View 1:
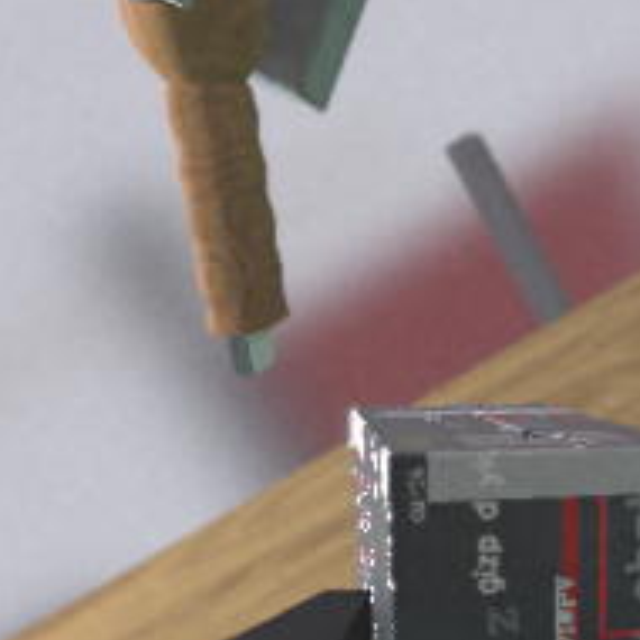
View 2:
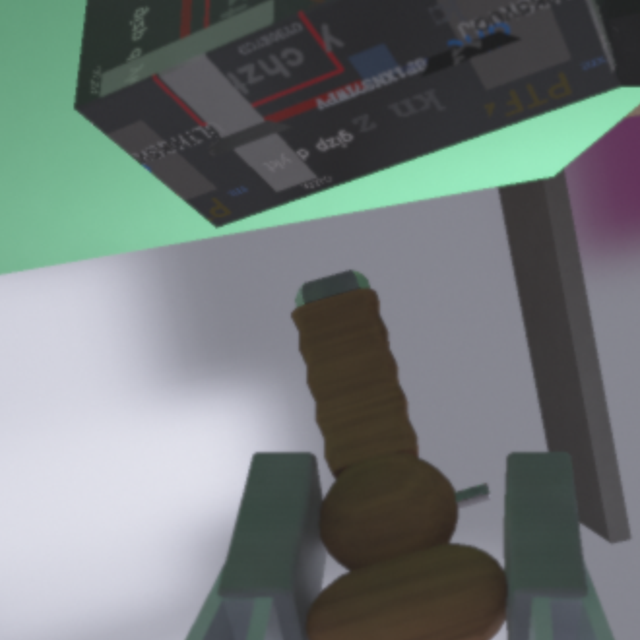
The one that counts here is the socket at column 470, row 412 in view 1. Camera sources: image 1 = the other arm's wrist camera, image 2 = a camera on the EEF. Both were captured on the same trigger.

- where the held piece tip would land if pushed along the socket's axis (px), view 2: (327, 246)
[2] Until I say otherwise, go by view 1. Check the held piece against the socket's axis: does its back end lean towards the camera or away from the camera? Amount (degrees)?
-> towards, 10°
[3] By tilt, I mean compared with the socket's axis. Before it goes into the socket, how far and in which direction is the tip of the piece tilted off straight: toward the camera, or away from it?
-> 10° away from the camera
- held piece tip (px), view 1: (258, 368)
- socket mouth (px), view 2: (243, 137)
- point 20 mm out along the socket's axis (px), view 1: (467, 257)
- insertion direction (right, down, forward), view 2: [-0.08, -0.92, 0.39]
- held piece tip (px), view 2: (328, 278)
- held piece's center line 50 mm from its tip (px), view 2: (403, 570)
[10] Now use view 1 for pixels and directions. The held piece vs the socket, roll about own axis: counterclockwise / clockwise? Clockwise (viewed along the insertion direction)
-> clockwise
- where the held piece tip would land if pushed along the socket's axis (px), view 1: (261, 415)
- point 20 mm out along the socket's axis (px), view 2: (240, 260)
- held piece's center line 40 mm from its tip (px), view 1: (198, 23)
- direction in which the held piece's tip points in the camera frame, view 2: [-0.27, -0.89, 0.36]
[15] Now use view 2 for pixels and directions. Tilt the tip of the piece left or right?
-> Right
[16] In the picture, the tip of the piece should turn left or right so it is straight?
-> right
